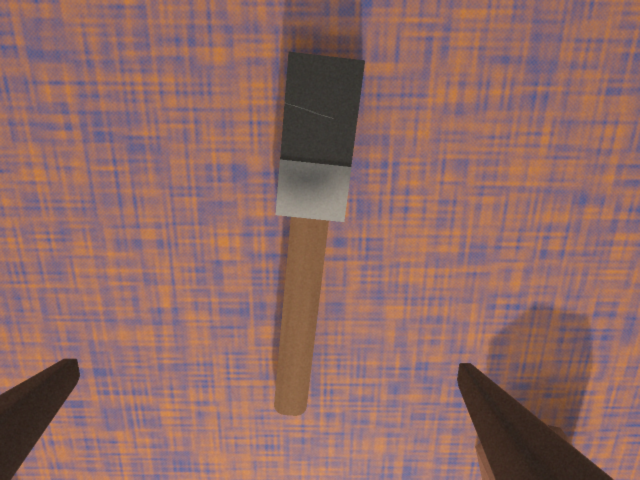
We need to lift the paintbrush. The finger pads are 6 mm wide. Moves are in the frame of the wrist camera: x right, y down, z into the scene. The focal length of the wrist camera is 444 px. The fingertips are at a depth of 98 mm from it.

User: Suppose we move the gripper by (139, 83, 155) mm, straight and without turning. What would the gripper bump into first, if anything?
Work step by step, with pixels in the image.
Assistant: Path of the gripper's tip: (269, 369) to (544, 435)
Height above the table: 129 mm to 10 mm
Nothing is in the way.
Answer: Nothing
